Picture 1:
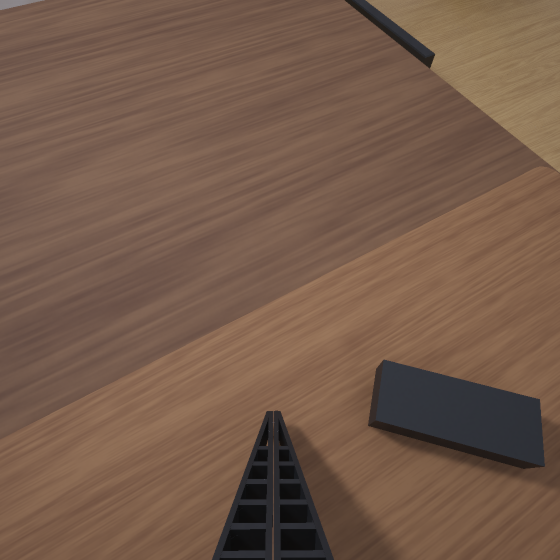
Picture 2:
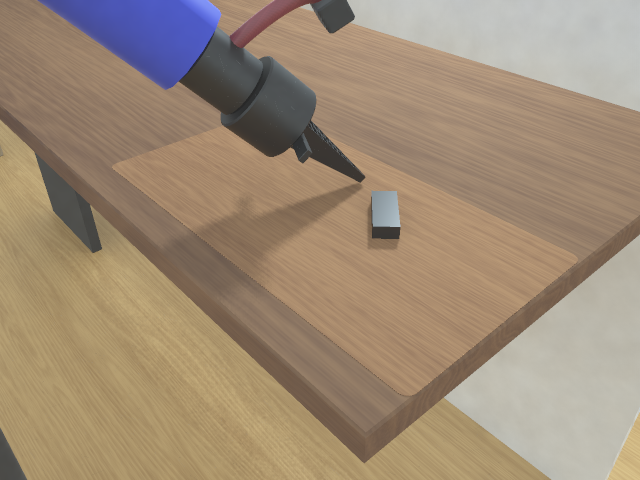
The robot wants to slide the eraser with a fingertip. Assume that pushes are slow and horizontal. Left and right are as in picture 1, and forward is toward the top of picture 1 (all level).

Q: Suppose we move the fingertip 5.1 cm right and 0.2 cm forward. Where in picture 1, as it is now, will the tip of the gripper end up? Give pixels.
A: (406, 415)

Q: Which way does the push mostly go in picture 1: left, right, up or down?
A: right

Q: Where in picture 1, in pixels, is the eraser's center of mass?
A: (452, 412)

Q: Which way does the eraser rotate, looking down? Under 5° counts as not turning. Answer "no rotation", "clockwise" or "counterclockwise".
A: no rotation
